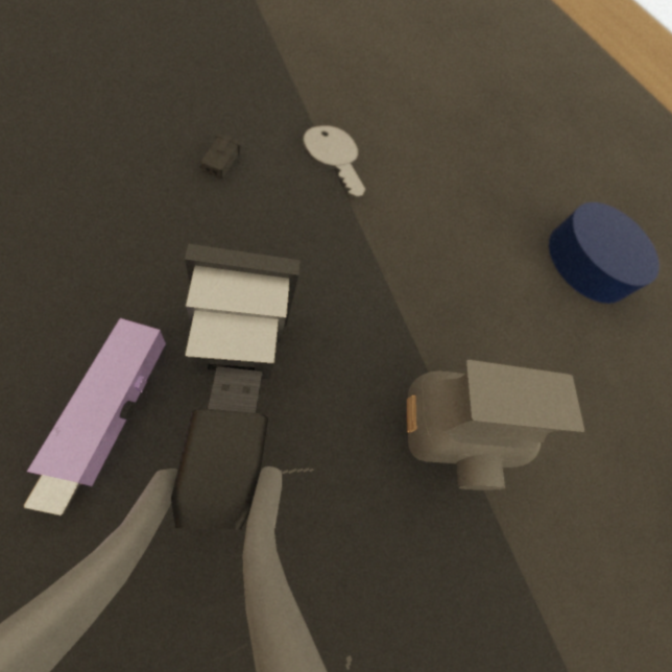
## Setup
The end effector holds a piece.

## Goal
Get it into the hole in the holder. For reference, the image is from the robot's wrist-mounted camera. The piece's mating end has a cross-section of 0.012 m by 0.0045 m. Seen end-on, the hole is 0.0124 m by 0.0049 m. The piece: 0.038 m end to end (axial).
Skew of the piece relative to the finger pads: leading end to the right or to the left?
Right
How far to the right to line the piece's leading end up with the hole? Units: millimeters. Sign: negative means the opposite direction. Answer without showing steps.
-2
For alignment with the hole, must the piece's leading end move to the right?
No
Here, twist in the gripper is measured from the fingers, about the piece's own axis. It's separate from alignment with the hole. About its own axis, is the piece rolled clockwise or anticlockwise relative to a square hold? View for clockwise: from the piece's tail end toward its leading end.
Clockwise
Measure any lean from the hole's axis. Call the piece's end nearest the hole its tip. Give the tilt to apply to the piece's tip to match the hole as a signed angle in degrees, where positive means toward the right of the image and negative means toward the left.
-3°
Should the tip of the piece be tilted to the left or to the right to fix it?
The tip should be tilted to the left.
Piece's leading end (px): (240, 371)
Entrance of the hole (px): (231, 368)
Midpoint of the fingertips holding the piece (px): (221, 476)
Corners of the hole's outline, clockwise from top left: (206, 363), (254, 367), (254, 373), (207, 369)
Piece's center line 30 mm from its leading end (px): (216, 489)
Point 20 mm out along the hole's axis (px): (219, 443)
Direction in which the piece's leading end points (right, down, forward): [0.02, -0.87, 0.48]
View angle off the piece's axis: 71 degrees
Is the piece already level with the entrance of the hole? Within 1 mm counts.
Yes
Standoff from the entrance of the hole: 1 mm
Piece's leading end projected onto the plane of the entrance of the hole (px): (240, 368)
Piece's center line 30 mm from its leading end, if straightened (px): (223, 490)
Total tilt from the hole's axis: 3 degrees
